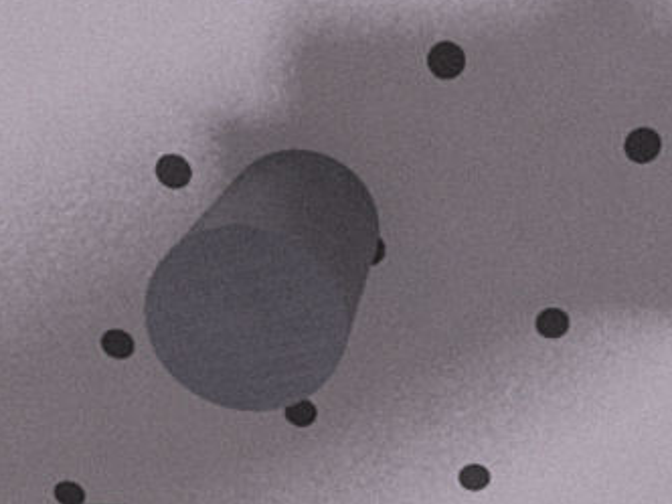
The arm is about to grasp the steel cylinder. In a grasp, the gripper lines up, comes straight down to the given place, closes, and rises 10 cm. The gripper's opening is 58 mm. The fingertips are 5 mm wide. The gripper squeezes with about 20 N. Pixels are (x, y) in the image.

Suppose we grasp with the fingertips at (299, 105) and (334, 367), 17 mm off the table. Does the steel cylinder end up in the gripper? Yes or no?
Yes
